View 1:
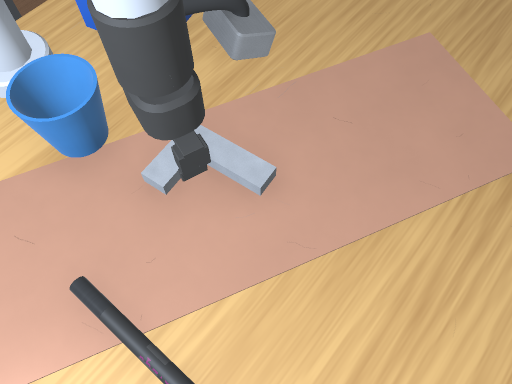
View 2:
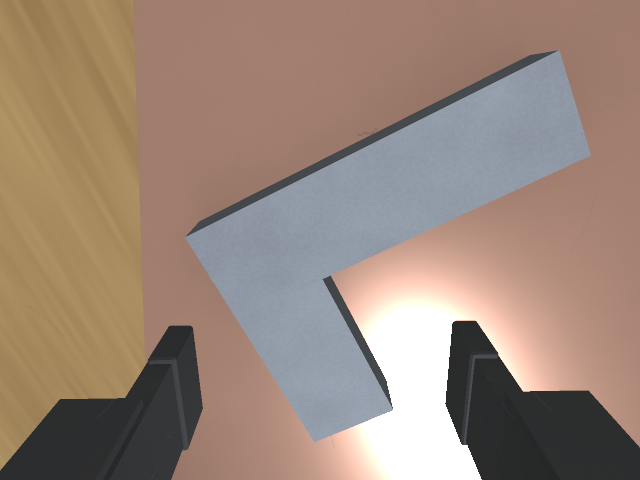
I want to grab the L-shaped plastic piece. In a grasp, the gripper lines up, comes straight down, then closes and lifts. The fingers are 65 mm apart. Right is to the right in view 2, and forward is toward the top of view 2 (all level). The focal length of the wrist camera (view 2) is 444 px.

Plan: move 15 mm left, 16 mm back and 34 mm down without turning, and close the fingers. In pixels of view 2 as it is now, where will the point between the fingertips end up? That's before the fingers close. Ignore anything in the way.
(279, 347)

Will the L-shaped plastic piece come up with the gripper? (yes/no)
no

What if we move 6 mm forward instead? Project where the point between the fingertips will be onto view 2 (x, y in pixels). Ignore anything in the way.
(323, 346)
